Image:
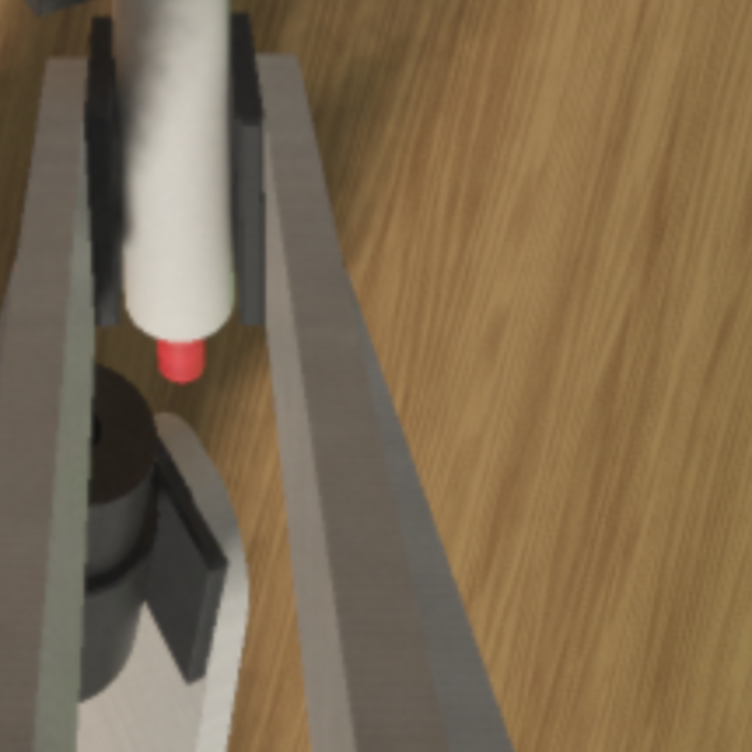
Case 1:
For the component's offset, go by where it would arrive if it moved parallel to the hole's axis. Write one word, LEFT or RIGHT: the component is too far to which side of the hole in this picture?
RIGHT
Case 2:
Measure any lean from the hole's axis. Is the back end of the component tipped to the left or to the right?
left
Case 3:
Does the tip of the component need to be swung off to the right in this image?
No.
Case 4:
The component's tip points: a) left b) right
b
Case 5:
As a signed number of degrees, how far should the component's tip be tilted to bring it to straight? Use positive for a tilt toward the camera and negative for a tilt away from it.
+2°
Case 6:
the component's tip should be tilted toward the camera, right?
yes
